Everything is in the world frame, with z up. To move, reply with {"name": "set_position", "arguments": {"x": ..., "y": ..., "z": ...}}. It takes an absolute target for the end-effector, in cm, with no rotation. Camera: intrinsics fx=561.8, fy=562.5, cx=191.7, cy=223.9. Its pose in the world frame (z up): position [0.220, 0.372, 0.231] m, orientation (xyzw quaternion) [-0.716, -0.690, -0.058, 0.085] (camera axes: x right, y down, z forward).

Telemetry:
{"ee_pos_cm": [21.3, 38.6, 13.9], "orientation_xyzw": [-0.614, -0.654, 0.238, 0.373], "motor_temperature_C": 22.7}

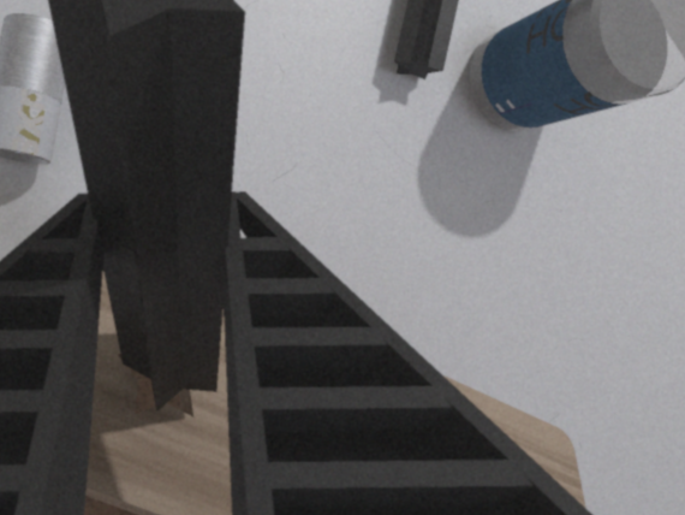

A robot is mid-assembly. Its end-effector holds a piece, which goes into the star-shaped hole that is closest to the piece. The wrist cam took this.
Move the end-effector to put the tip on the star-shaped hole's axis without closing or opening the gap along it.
{"name": "set_position", "arguments": {"x": 21.3, "y": 38.6, "z": 13.9}}
